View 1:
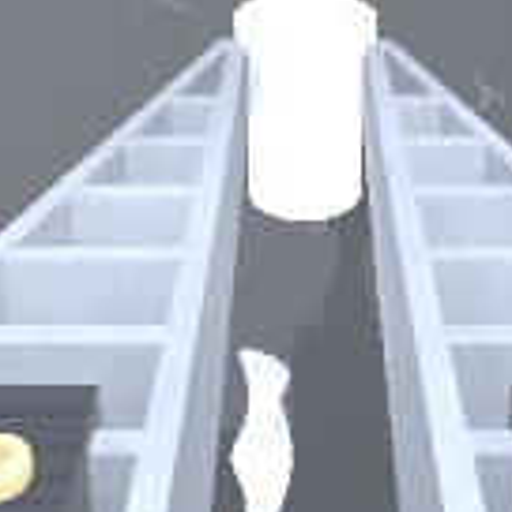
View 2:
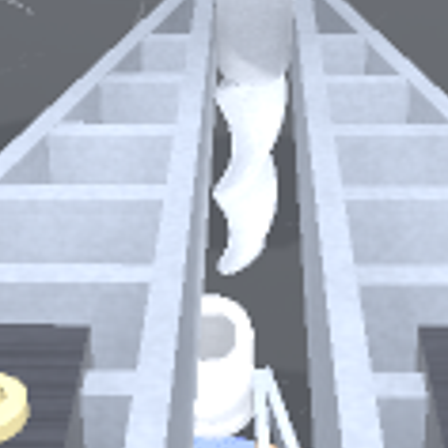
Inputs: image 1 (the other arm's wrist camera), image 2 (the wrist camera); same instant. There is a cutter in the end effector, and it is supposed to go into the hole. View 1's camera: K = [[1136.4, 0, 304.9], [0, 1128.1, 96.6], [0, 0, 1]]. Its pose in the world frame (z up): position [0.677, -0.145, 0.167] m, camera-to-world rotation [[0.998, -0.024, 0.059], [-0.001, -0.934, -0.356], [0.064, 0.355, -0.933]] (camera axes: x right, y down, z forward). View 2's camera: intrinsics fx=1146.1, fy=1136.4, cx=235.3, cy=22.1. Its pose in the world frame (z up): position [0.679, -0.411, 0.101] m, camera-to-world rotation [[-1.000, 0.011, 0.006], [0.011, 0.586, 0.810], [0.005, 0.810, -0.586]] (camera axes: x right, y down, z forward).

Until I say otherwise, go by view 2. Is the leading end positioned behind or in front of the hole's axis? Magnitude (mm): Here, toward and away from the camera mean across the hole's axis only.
In front, 0.8 mm

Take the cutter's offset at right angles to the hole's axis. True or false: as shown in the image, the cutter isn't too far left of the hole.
True

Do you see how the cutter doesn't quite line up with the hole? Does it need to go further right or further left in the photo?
It needs to go further left.

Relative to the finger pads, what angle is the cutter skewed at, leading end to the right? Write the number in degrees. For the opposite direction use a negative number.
-2.0

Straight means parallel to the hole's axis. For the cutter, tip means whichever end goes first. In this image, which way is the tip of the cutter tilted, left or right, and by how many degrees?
Left, 2.0 degrees

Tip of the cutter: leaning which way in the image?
Left

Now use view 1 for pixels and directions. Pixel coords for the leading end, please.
(264, 364)

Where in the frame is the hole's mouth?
(304, 192)

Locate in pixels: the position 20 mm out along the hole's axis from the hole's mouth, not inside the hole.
(304, 311)

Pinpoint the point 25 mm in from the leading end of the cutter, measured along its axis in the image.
(260, 490)

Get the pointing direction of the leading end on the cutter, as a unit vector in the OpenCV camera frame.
[0.04, -0.90, -0.44]

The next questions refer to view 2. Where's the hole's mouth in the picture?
(209, 332)

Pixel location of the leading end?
(241, 254)

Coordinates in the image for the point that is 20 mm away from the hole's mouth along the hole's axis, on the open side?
(205, 278)

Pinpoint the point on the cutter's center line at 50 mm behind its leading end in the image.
(252, 54)

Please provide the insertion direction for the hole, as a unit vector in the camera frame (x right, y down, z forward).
[0.01, 0.66, 0.75]

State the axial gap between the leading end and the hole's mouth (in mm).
29.0 mm

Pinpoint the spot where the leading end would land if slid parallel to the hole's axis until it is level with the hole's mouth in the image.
(242, 335)

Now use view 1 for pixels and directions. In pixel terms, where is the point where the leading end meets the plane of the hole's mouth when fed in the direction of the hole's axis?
(261, 196)

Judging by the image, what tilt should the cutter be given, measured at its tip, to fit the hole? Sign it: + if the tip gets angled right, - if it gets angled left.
-2.0°

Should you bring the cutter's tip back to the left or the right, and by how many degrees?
The left, 2.0°
